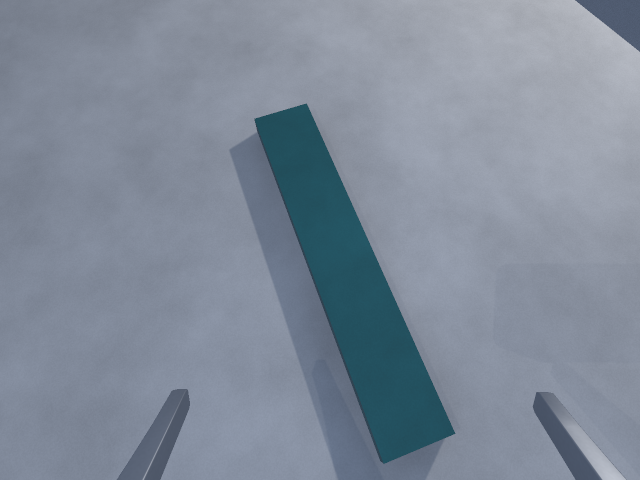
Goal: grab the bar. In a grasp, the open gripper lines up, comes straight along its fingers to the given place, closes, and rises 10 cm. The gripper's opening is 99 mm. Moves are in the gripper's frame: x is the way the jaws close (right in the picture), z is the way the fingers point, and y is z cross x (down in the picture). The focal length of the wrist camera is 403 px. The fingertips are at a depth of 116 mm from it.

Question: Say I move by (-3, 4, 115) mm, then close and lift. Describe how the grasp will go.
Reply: It slips out as the fingers close.

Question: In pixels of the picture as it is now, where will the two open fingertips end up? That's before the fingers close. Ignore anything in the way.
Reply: (250, 252) and (428, 252)

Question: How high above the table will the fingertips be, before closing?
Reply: 15 mm

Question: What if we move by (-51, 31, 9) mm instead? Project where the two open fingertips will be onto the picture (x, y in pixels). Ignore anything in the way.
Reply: (57, 447) and (349, 450)

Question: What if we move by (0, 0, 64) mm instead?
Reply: (235, 290) and (463, 291)

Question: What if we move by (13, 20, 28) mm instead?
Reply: (255, 383) and (524, 385)
